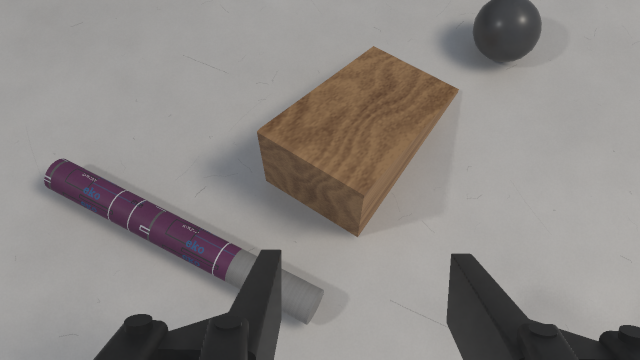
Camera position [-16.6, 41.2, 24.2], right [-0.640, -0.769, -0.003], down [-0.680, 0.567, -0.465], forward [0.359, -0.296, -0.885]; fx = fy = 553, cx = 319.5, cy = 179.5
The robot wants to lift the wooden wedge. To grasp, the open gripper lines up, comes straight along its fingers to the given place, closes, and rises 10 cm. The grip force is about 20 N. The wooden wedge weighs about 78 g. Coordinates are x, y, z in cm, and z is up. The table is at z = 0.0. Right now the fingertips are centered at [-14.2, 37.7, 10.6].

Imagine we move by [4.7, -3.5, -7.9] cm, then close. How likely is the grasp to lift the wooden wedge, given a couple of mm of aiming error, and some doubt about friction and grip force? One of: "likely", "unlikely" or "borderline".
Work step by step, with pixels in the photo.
Open fingertips: [290, 207] and [388, 209]
Their height above the table: 2.7 cm
Way in: clear.
The fingers overlap it by 1.4 cm from their tips.
They only catch its edge, so the first finger pushes it aside.
Answer: unlikely

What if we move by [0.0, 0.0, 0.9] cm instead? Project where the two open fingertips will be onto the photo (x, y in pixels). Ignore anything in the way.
[279, 274] and [455, 278]

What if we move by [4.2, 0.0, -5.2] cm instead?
[219, 241] and [335, 243]

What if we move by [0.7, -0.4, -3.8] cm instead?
[284, 295] and [415, 298]

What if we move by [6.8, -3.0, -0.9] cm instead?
[227, 79] and [356, 81]

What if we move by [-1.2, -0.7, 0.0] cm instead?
[333, 304] and [503, 308]

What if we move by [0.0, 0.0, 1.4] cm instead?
[277, 267] and [460, 271]

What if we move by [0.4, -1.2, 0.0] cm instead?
[309, 246] and [470, 249]
